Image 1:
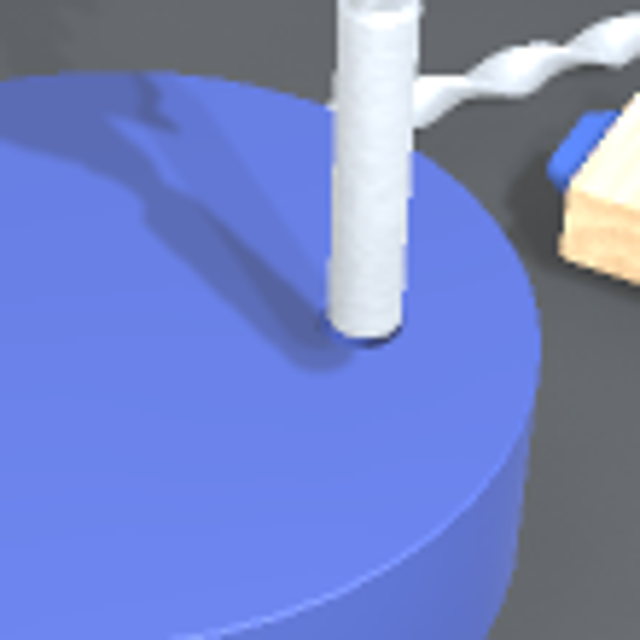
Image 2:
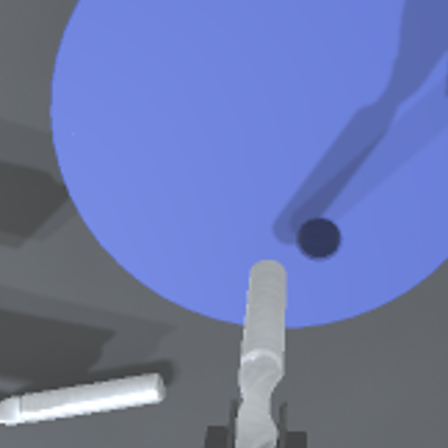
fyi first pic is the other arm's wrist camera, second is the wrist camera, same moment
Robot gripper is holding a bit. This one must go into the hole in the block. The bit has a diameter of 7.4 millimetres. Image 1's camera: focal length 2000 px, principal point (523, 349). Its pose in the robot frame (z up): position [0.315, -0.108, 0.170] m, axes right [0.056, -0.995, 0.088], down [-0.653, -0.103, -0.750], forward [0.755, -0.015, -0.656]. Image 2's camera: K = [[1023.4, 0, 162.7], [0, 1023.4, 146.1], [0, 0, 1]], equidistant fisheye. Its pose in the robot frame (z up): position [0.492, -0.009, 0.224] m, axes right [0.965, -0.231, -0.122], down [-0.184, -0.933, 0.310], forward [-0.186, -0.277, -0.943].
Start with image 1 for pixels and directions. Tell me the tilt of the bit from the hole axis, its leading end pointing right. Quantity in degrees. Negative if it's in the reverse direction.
0
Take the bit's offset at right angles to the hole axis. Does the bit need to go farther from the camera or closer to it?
Farther from the camera, by 11.1 mm.
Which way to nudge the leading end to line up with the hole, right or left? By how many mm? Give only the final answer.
left, 0.6 mm
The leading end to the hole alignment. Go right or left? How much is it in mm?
left, 0.6 mm
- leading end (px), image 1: (364, 319)
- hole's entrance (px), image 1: (358, 318)
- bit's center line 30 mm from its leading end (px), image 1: (376, 71)
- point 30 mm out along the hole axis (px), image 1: (368, 87)
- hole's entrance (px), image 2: (319, 239)
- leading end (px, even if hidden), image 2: (268, 274)
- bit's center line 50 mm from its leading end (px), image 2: (258, 408)
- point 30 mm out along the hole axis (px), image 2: (322, 304)
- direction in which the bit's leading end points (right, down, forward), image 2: [0.12, -0.31, 0.94]
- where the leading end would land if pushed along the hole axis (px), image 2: (269, 255)
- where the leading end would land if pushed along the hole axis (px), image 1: (361, 387)
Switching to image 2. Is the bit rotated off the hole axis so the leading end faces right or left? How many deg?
0°
